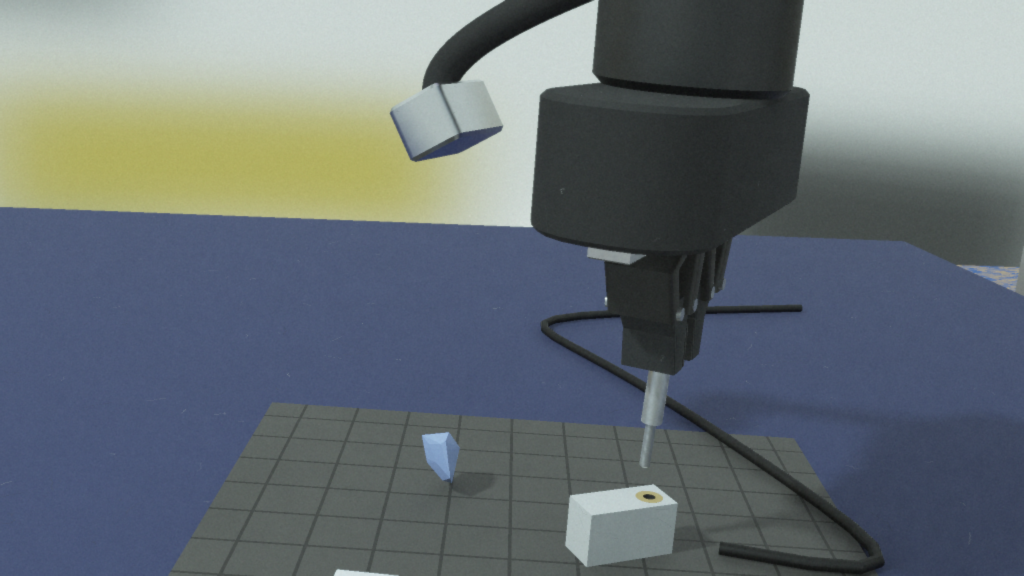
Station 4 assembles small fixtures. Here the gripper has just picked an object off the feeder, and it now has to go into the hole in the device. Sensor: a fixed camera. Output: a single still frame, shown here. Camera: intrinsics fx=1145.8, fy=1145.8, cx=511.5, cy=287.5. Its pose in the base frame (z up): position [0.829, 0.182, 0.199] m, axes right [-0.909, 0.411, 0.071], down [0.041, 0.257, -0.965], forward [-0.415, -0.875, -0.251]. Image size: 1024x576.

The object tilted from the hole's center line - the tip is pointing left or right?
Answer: left
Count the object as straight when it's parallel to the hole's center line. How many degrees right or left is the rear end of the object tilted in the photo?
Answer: 2.7° right.
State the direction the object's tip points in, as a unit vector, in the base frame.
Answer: [0.03, -0.04, -1.00]
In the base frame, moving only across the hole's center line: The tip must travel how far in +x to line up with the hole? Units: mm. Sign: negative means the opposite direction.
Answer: -2.0
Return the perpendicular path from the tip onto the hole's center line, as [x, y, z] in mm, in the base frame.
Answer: [-2.0, 2.4, 0.0]
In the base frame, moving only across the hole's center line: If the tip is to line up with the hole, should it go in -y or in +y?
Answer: +y
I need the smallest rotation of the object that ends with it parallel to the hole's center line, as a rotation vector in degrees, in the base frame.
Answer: [2, 2, 0]
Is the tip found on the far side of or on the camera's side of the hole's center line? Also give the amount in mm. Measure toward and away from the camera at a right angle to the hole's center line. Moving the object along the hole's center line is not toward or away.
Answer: far side, 0.9 mm
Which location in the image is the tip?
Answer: (644, 466)
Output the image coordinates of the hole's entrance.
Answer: (649, 496)
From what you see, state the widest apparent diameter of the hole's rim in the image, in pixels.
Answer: 13 px
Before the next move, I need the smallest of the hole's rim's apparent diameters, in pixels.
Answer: 5 px
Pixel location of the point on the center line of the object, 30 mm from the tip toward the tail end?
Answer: (656, 391)
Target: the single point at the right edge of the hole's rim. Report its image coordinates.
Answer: (655, 497)
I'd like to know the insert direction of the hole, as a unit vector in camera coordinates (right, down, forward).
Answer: [-0.07, 0.97, 0.25]
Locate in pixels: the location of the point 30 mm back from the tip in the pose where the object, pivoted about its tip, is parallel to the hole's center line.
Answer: (652, 390)
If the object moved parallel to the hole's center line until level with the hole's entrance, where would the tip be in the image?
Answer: (641, 494)
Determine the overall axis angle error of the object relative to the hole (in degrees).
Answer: 2.8°
